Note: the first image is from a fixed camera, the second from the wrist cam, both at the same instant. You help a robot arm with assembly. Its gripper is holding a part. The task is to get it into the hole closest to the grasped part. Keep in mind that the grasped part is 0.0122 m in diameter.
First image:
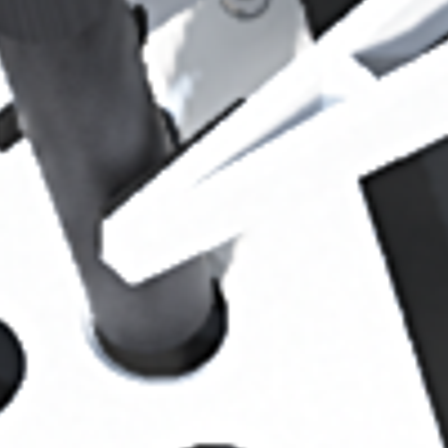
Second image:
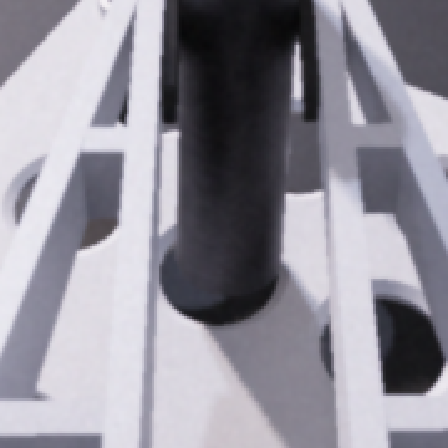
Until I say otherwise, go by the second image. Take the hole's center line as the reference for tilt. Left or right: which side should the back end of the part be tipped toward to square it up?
Left
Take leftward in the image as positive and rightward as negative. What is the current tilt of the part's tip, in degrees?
3°
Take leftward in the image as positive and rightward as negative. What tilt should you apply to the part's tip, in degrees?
-3°
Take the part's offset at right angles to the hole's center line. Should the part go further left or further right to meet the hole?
left
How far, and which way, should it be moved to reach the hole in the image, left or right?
1.3 mm left
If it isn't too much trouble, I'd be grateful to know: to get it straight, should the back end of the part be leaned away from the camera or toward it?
Toward
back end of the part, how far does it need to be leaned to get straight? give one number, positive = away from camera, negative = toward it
-8°
